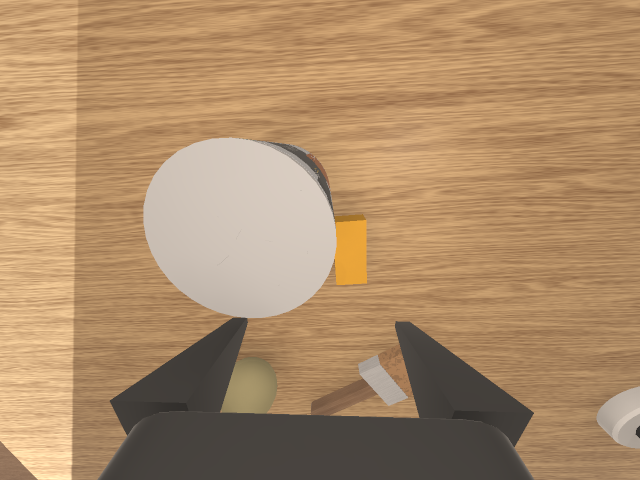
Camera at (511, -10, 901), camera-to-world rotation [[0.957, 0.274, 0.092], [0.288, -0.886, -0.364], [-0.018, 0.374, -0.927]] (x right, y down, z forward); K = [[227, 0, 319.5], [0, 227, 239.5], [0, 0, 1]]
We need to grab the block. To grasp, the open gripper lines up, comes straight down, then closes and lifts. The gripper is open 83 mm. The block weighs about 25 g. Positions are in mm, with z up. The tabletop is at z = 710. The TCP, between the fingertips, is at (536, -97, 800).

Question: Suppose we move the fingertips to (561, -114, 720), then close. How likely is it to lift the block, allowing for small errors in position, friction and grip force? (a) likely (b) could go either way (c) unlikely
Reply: b
